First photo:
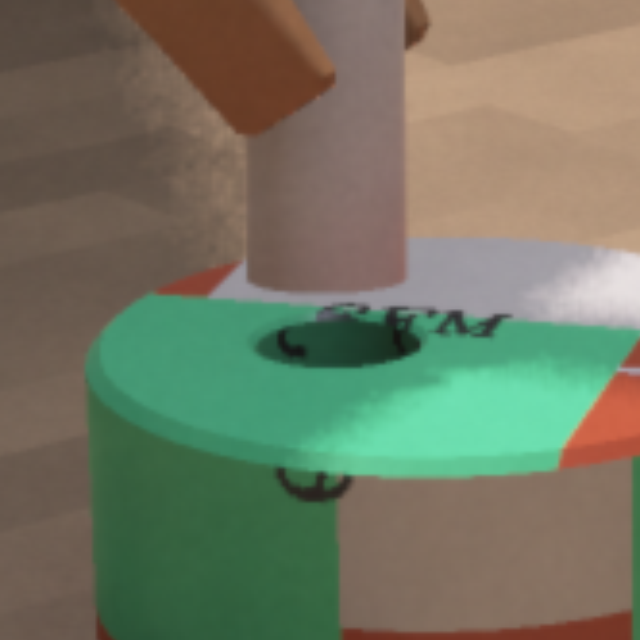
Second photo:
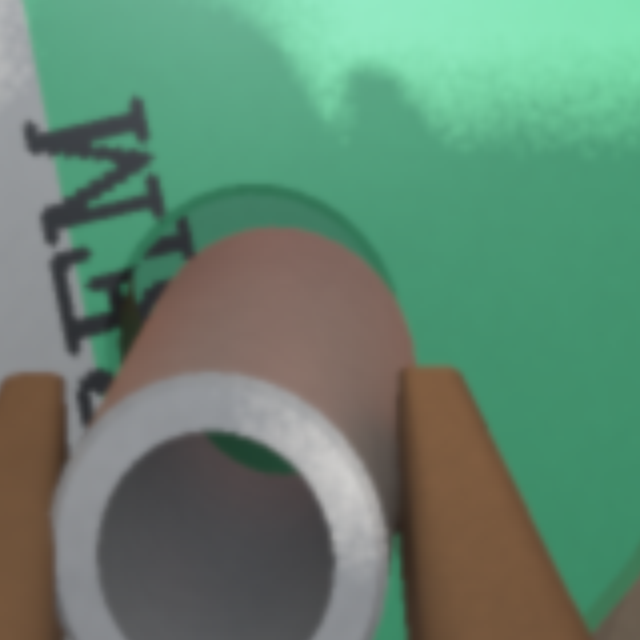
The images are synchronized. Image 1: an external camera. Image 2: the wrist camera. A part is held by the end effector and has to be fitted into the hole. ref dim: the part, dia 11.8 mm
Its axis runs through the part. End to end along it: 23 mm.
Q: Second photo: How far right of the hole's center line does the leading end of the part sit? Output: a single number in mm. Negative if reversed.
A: +1
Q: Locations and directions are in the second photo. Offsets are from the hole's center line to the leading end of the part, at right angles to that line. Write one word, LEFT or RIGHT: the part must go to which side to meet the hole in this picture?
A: LEFT
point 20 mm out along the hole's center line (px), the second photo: (257, 454)
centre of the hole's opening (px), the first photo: (338, 338)
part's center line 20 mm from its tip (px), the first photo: (323, 9)
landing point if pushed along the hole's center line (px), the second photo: (277, 347)
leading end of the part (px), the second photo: (278, 372)
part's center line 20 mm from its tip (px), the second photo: (225, 527)
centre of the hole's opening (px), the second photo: (255, 342)
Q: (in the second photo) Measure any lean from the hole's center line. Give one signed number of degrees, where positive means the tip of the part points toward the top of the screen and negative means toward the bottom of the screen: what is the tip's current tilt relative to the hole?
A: 3
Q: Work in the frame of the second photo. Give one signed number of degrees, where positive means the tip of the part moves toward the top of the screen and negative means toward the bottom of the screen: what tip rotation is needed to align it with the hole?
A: -3
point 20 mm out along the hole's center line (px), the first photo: (332, 79)
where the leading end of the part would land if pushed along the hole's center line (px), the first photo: (328, 342)
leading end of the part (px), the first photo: (327, 278)
